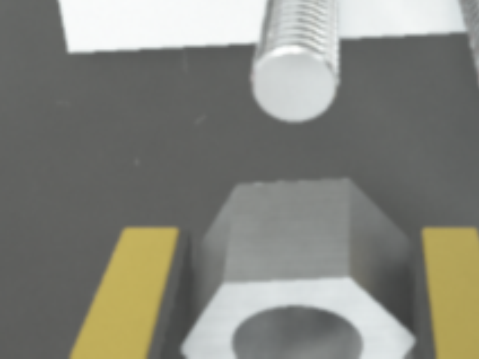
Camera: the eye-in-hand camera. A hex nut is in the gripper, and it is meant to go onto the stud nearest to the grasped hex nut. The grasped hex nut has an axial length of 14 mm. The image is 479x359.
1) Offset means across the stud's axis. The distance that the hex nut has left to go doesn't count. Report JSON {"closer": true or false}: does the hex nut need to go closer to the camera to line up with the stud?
{"closer": true}
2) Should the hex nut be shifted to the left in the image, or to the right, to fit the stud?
It should be shifted to the left.
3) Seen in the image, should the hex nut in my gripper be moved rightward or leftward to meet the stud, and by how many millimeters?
Leftward, 3.4 mm
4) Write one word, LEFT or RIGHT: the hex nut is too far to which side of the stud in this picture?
RIGHT
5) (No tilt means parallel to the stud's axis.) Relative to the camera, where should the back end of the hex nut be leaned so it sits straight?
Toward the camera
